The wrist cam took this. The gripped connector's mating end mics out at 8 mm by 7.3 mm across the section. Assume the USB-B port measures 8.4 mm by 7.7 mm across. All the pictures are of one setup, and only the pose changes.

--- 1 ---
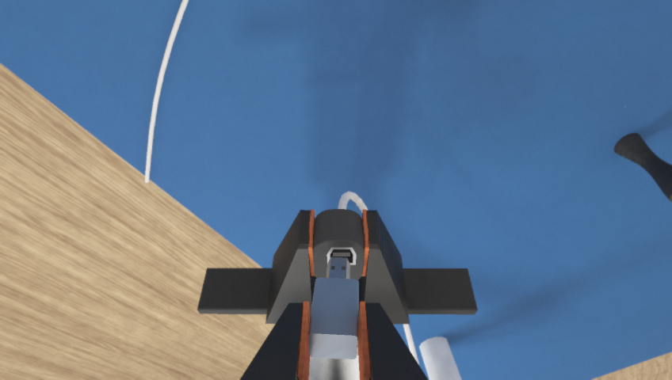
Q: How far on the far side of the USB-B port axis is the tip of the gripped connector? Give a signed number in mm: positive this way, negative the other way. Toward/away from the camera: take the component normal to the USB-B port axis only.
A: -0.8
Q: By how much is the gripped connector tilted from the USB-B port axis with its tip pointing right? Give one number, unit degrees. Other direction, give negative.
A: +3.1
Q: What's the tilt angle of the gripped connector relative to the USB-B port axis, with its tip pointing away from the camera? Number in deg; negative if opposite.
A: +10.3
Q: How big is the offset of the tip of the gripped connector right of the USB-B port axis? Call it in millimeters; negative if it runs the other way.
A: -1.0
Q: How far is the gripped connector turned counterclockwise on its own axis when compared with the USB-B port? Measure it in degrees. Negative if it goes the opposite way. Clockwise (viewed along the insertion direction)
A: 0.0
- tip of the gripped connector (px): [338, 264]
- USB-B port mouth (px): [341, 256]
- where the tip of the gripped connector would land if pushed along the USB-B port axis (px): [338, 254]
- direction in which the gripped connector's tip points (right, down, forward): [0.06, -0.50, 0.86]

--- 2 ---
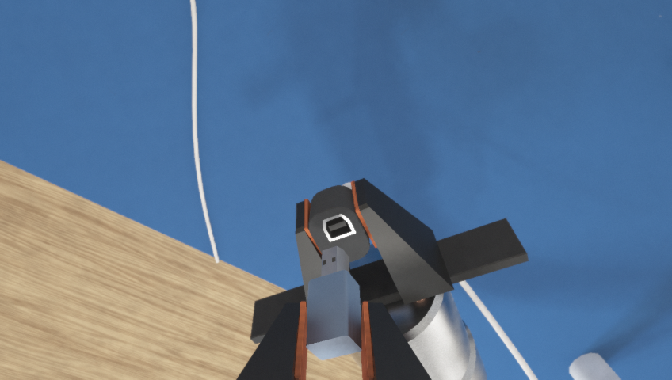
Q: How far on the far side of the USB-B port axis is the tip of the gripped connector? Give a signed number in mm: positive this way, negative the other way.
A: +3.9
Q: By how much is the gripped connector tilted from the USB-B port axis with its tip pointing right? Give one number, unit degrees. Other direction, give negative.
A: -0.5
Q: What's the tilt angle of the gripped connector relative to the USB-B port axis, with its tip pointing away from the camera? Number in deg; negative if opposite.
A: -11.8
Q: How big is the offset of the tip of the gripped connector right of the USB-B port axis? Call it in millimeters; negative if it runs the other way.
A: -1.1
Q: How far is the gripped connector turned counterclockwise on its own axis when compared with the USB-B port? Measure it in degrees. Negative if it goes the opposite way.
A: +3.1
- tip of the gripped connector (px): [334, 253]
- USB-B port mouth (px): [337, 227]
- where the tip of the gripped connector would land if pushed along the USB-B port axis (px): [334, 235]
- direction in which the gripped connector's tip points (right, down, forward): [0.00, -0.66, 0.75]

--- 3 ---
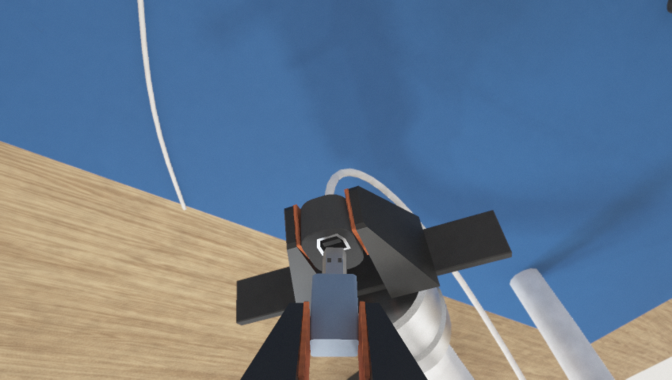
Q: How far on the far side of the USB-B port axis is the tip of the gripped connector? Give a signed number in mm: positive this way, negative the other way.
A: +2.0
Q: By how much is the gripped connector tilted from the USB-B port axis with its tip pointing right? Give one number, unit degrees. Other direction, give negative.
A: +4.3
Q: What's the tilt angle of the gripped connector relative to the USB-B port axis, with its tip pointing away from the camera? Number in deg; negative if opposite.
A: +3.8
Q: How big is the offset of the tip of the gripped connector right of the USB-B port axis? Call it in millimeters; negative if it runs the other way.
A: +0.5
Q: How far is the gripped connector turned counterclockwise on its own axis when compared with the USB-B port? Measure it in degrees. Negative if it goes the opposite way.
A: -20.0
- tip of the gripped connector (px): [334, 253]
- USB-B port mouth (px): [332, 244]
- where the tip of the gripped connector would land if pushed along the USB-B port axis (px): [333, 247]
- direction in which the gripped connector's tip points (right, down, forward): [0.00, -0.66, 0.75]

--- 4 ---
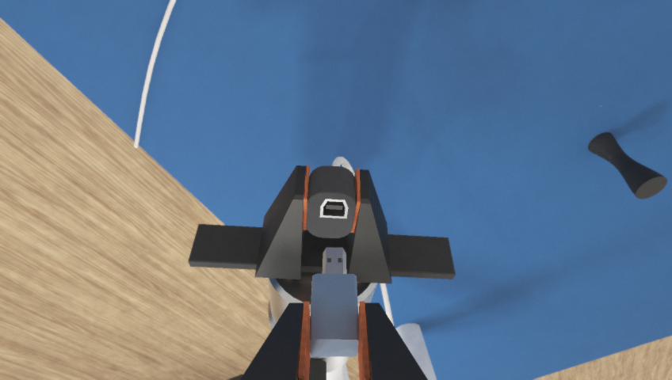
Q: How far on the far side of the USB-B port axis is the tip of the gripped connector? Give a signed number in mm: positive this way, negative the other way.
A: +1.5
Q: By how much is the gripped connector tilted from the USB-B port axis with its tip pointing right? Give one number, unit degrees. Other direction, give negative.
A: 0.0
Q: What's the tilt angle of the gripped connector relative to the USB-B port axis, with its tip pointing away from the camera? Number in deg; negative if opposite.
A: 0.0
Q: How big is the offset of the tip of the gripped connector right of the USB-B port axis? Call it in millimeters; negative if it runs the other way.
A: +0.1
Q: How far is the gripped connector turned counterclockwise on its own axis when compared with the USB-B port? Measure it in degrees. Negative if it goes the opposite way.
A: +4.4
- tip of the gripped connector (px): [334, 253]
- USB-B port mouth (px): [334, 208]
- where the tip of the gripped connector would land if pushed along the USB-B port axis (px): [334, 211]
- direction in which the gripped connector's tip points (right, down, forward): [0.00, -0.66, 0.75]

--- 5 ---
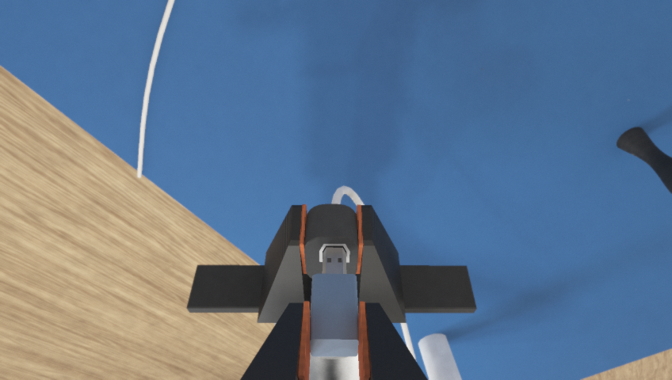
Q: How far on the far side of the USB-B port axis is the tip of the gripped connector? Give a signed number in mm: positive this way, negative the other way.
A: 0.0
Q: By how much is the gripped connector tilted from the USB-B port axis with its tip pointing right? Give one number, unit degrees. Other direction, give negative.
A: 0.0
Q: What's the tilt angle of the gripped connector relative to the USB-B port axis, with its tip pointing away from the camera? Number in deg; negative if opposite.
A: 0.0
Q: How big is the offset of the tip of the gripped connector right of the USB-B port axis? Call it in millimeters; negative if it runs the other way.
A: 0.0
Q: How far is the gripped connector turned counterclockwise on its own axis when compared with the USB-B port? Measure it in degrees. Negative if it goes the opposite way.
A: 0.0
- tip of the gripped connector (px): [334, 253]
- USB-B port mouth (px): [334, 253]
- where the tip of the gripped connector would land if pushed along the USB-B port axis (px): [334, 253]
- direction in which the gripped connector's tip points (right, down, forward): [0.00, -0.66, 0.75]

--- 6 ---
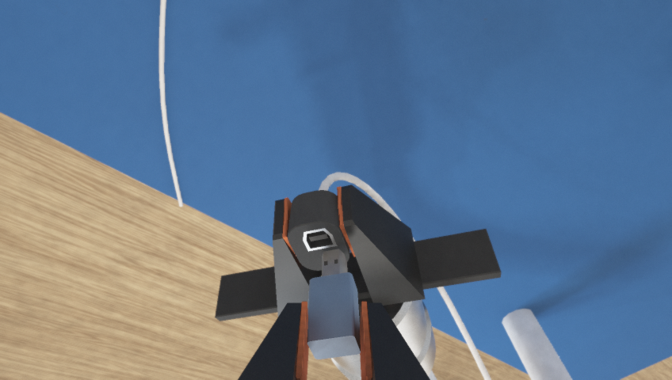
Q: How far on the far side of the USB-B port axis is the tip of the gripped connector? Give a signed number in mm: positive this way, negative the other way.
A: +5.7
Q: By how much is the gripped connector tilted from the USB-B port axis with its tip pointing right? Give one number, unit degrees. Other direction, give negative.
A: -0.5
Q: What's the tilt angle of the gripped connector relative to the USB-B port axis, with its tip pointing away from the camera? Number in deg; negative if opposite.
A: +2.9
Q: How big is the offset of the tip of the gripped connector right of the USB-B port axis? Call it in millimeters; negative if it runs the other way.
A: +5.4
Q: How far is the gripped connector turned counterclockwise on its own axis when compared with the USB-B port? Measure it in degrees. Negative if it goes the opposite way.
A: -2.0
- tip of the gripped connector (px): [333, 256]
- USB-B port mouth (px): [318, 239]
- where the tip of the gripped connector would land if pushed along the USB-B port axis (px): [333, 250]
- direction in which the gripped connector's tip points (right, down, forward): [-0.01, -0.62, 0.78]

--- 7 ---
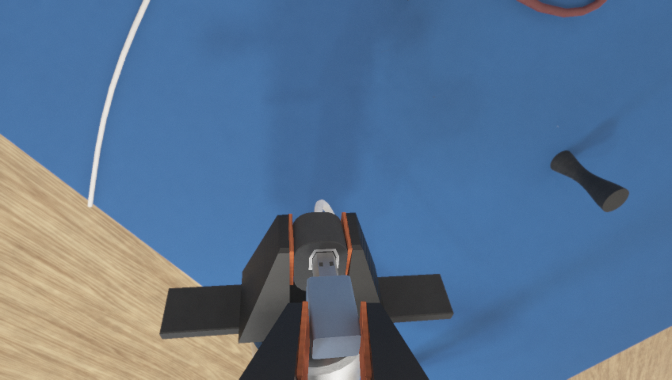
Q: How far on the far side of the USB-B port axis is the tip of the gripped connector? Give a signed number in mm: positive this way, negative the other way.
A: -0.1
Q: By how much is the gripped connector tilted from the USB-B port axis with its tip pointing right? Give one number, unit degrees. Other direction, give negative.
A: -0.1
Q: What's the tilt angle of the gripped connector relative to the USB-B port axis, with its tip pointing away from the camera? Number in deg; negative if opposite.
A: 0.0
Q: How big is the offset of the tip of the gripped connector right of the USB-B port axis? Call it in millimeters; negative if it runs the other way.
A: -0.1
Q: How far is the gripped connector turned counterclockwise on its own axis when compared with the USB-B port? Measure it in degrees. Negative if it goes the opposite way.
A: 0.0
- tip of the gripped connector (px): [323, 259]
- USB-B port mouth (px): [324, 259]
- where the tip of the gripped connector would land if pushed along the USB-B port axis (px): [323, 259]
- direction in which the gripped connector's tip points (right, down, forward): [-0.13, -0.58, 0.80]

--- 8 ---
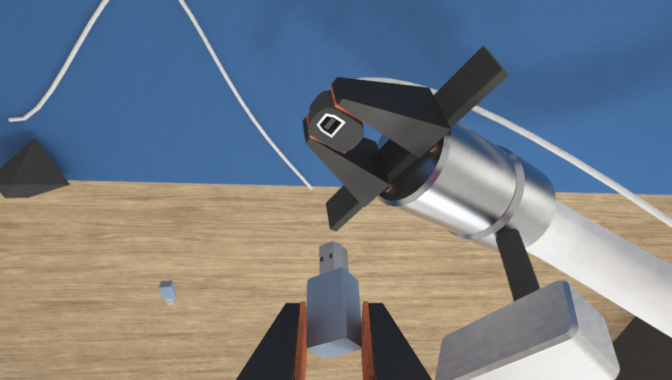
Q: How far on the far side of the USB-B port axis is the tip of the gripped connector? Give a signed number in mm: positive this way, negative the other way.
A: +6.1
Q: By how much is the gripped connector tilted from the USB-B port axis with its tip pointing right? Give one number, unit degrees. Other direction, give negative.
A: -1.5
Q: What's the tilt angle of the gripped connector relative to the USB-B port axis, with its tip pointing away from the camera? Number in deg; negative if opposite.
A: -5.3
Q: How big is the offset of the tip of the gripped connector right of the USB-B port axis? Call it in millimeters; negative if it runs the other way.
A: +1.0
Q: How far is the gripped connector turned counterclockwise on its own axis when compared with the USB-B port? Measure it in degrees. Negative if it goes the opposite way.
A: -22.0
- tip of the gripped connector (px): [331, 248]
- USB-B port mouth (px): [329, 124]
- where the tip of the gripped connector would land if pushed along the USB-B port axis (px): [332, 135]
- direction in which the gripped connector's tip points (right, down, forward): [-0.03, -0.74, 0.67]
